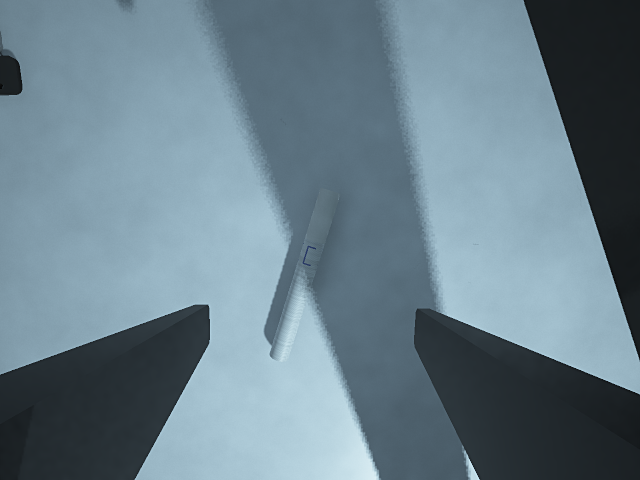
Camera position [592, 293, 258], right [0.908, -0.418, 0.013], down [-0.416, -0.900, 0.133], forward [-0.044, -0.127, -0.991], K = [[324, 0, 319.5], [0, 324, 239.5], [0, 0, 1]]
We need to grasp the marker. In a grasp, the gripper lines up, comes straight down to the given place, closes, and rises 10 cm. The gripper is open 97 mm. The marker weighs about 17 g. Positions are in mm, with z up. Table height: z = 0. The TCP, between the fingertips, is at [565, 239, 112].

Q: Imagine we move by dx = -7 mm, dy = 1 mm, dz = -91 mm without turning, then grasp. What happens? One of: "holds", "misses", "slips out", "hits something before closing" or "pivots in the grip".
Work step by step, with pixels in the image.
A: Open fingertips: [239, 279] and [369, 281]
Their height above the table: 21 mm
Way in: clear.
Between the pads: nothing. They close 5 mm short of it.
Answer: misses
